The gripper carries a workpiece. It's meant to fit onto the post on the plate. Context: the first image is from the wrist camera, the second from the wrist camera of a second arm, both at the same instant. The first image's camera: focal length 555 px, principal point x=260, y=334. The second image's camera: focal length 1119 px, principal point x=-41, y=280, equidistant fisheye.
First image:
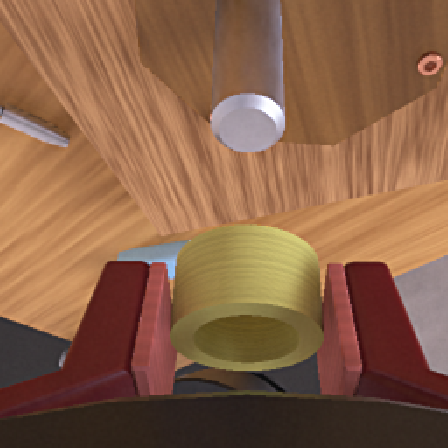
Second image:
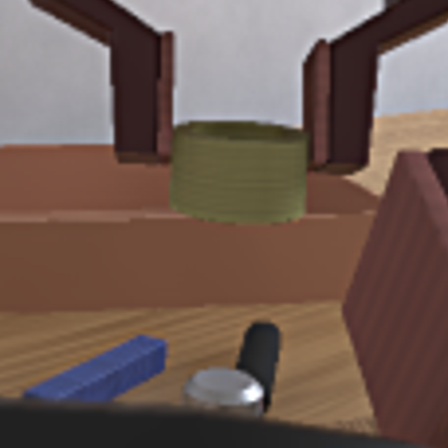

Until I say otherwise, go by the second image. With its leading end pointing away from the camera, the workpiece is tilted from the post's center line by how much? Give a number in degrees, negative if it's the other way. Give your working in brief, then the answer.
If it were straight, the workpiece would be seen about 76° from end-on
It's seen about 76° from end-on
Its back end leans 76 - 76 = 0°
Answer: 0
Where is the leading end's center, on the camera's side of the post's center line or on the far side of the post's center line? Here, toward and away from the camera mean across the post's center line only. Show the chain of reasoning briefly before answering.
The second image: leading end at x=236, y=207, post at x=223, y=379
The first image: leading end at x=247, y=268, post at x=247, y=130
Let g be the gap along the axis, d the offset away from the second image's camera, and s the offset to the right in the second image
s ≈ 0.0 mm
In the second image it looks 32.1 mm out along the axis: 0.92 g + 0.38 d = 32.1
In the first image it looks 22.9 mm out along the axis: 0.68 g - 0.73 d + 0.05 s = 22.9
Solving: g = 34.6 mm, d = 0.8 mm
Answer: far side
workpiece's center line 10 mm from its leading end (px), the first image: x=247, y=317
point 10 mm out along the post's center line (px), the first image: x=247, y=167
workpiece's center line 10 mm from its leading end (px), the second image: x=239, y=155
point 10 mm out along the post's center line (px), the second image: x=227, y=332
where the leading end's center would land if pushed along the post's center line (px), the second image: x=224, y=378
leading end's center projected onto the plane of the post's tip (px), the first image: x=248, y=127
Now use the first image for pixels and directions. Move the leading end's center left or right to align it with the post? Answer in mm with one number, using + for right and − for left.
-0.1
